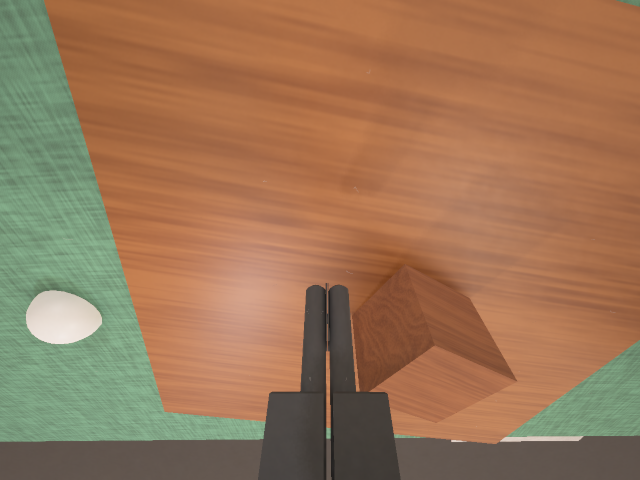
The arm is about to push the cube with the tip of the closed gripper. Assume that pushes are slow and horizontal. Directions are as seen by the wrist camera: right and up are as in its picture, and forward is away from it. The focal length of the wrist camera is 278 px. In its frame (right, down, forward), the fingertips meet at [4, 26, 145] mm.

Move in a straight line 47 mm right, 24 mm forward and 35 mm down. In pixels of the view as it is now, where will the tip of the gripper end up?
[404, 339]

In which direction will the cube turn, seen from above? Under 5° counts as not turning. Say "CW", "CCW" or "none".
none
